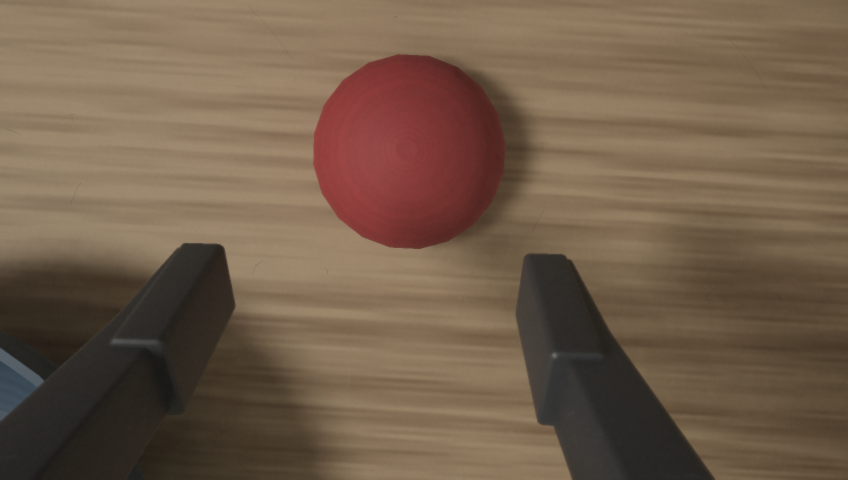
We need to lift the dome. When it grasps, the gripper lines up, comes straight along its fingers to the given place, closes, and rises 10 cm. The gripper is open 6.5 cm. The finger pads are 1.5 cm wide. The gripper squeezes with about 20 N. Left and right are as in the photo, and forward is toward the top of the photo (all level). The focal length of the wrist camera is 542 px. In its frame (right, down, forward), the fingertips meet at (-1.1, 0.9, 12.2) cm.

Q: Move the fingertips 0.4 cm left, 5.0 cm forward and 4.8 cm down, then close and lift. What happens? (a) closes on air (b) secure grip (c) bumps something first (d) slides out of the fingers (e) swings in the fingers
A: d

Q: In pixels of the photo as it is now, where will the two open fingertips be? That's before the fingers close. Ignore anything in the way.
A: (267, 84) and (481, 91)

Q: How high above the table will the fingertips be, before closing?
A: 3.1 cm
